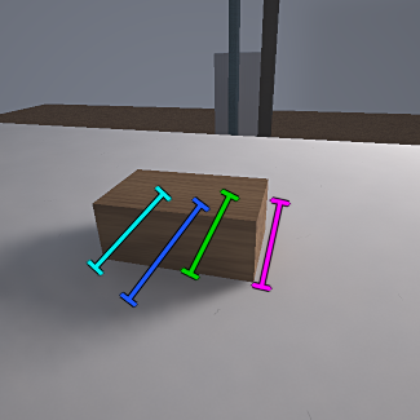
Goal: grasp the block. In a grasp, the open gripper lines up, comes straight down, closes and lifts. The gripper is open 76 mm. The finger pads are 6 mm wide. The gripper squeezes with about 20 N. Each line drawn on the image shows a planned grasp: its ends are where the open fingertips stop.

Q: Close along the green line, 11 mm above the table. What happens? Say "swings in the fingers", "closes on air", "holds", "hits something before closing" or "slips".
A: holds
